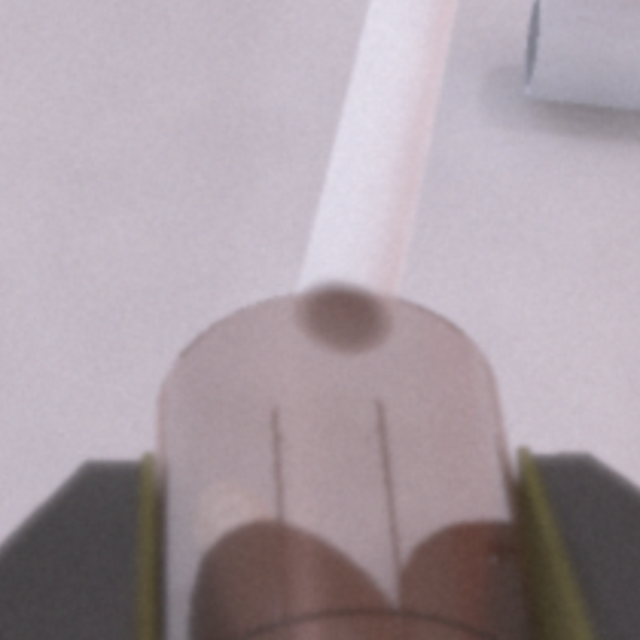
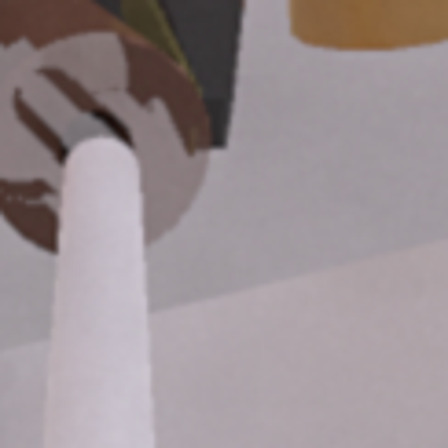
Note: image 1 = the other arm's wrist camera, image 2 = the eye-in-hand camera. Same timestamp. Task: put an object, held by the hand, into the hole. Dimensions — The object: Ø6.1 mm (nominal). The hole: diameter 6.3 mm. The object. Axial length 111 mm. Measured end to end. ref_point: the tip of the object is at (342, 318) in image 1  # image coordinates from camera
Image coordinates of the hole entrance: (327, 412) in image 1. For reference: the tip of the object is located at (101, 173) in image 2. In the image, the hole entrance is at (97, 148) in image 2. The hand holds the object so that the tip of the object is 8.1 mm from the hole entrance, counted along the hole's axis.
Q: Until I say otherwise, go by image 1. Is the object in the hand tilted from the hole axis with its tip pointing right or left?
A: Left
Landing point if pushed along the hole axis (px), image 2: (80, 152)
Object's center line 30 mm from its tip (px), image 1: (407, 31)
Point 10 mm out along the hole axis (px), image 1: (316, 293)
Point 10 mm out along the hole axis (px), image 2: (124, 174)
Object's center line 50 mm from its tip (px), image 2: (99, 348)
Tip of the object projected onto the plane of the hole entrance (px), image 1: (352, 415)
